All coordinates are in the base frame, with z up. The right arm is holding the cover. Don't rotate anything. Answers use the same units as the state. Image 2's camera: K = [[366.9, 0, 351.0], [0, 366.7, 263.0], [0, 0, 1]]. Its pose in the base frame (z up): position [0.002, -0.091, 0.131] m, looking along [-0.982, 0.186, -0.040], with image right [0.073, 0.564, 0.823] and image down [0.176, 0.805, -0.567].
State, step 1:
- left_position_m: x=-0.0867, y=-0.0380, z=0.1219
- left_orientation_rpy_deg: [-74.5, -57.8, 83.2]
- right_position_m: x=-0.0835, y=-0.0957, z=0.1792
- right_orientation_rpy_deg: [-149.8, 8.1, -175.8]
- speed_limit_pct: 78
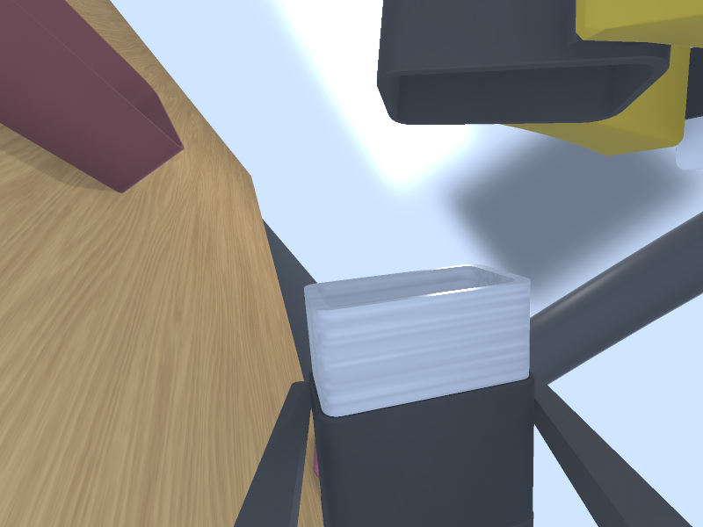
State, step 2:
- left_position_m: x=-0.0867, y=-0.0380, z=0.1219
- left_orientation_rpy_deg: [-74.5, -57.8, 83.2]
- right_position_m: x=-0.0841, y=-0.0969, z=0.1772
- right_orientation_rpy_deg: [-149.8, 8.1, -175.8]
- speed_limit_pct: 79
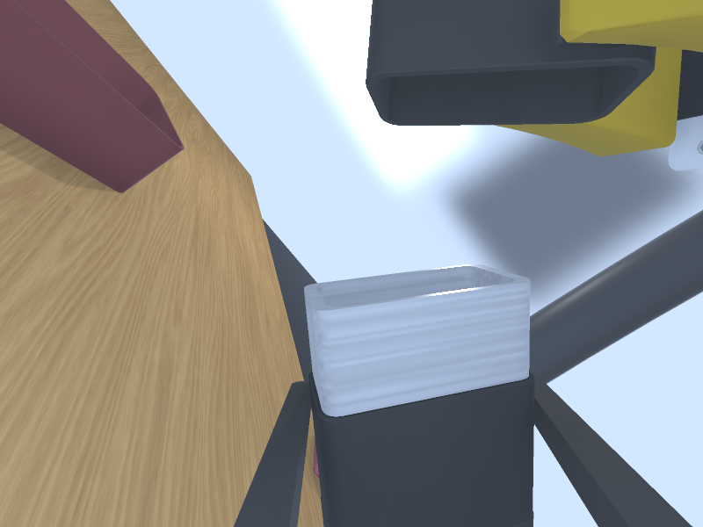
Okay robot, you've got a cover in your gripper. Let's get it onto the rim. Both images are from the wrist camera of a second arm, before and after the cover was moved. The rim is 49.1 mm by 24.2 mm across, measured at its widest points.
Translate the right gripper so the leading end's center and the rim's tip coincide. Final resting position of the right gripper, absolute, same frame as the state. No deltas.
x=-0.0802, y=-0.0728, z=0.1385
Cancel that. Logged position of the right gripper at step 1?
x=-0.0835, y=-0.0957, z=0.1792
